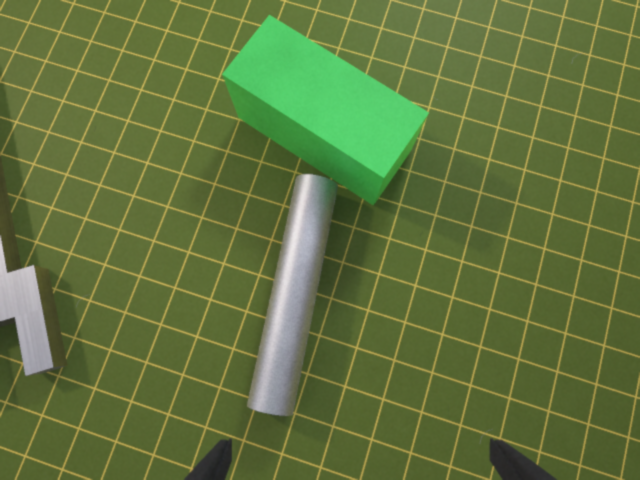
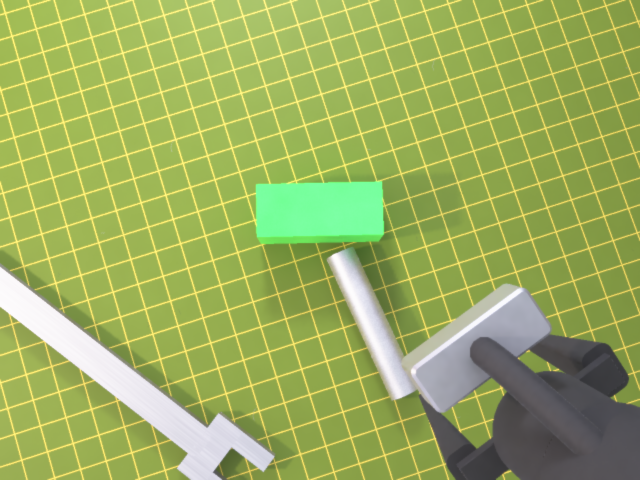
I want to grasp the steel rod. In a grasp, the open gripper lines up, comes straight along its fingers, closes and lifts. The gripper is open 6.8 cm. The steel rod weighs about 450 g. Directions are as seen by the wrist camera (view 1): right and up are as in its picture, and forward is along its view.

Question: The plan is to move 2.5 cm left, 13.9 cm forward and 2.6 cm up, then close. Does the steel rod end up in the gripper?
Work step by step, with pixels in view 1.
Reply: Open fingertips: (233, 293) and (356, 293)
Their height above the table: 0.7 cm
Way in: clear.
The fingers overlap it by 1.8 cm from their tips.
Width at the pads: 2.5 cm
Once gripped, the pads press on it about 10° from head-on.
Weight: about 450 g
Center of mass: (294, 290)
The pads can hold that.
Answer: Yes

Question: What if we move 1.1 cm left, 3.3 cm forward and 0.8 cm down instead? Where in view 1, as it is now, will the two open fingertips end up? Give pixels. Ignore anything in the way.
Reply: (217, 431) and (421, 431)
